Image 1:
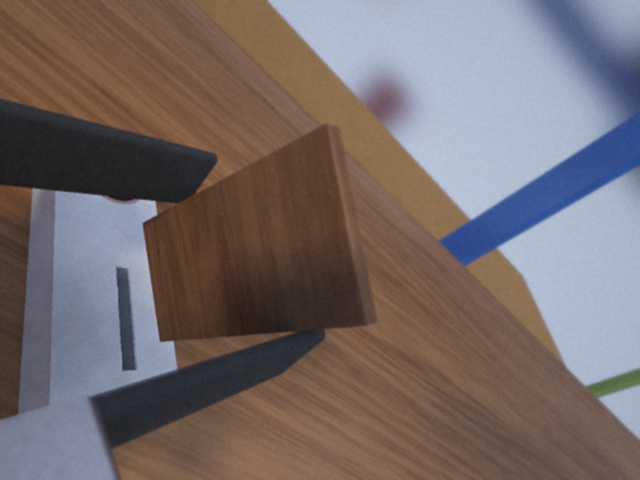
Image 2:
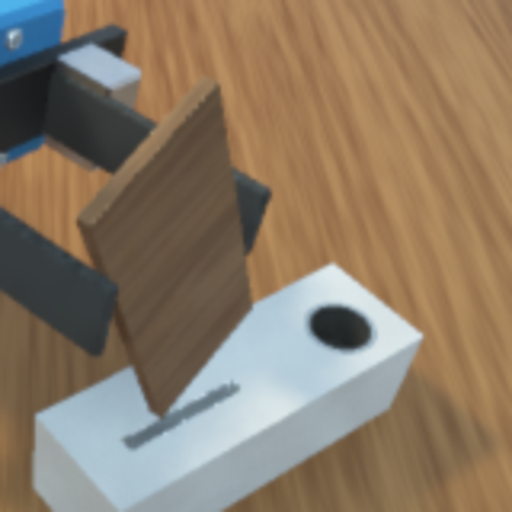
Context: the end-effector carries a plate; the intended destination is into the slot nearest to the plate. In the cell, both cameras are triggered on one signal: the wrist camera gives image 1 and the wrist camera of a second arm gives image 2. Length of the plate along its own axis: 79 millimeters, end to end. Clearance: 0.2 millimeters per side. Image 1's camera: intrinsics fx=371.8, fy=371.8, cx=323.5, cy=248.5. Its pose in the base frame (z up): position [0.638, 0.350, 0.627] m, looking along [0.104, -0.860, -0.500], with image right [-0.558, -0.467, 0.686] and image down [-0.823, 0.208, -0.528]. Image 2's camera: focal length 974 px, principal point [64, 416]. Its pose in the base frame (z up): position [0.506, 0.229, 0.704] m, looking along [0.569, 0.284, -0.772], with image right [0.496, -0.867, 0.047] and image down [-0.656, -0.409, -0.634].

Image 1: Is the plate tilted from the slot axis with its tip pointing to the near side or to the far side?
Far side
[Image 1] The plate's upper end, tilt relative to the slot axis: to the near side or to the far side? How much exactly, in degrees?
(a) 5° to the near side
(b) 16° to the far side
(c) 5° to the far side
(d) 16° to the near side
d
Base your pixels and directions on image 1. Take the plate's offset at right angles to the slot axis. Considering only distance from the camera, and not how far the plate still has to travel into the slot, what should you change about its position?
Move it closer to the camera
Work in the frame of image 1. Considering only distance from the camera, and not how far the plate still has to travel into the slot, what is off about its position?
It is too far from the camera
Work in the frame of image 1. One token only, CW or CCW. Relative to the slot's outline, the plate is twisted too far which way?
CCW
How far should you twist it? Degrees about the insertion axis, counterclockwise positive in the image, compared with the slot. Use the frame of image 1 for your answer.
-12
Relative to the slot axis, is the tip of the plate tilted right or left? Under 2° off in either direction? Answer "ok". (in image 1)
Left
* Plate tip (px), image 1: [156, 281]
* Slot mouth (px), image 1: [125, 314]
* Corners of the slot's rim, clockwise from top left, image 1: [116, 266], [128, 267], [136, 369], [123, 370]
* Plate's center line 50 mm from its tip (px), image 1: [255, 251]
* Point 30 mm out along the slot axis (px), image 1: [167, 271]
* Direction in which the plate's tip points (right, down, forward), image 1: [-0.75, 0.20, 0.63]
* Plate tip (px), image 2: [202, 359]
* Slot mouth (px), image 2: [183, 413]
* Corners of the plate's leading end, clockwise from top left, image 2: [241, 301], [253, 308], [161, 419], [149, 412]
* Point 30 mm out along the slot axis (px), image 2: [200, 336]
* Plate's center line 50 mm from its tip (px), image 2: [171, 241]
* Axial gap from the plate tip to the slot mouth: 21.4 mm
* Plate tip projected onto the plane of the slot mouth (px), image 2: [189, 413]
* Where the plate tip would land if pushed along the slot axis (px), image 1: [128, 310]
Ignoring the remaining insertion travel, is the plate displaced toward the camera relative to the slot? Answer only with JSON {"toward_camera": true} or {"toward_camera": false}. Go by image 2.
{"toward_camera": false}
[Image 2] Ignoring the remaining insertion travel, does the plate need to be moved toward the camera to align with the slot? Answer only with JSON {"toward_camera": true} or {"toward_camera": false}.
{"toward_camera": true}
